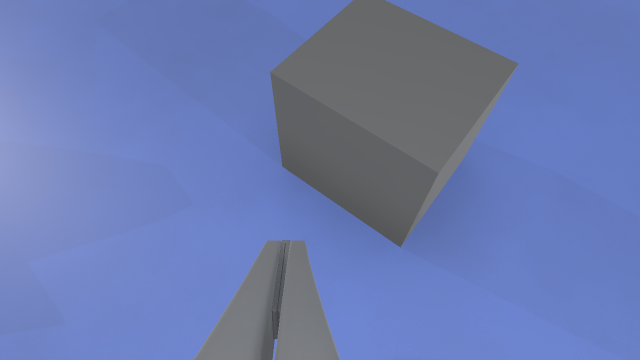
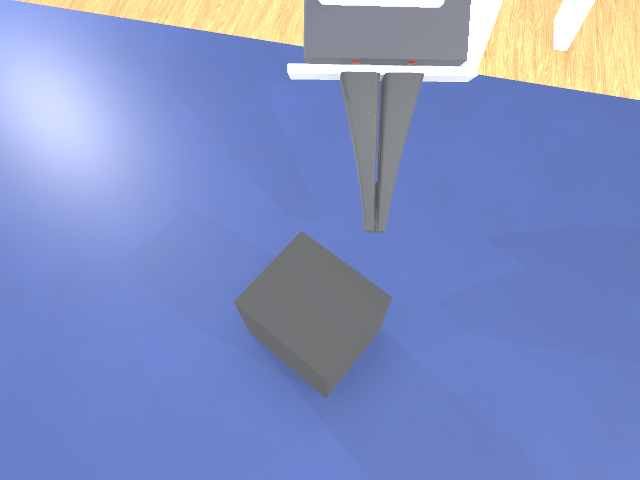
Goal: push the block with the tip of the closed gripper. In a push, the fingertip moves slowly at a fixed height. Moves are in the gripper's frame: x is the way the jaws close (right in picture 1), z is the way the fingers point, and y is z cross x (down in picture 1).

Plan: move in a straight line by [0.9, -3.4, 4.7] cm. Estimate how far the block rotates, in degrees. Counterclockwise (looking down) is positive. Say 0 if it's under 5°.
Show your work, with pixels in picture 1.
The push goes from [286, 252] to [312, 120].
In picture 1, it goes mostly up.
The center of mass is at [383, 122]. Projected to the push's height, it's at [384, 117].
The push's line passes left of the center of mass.
Pushing up, left of the center of mass, turns it clockwise.
Answer: -17

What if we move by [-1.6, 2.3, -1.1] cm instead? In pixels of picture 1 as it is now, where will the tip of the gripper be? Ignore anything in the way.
[240, 325]

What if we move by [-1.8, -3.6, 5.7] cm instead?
[253, 108]
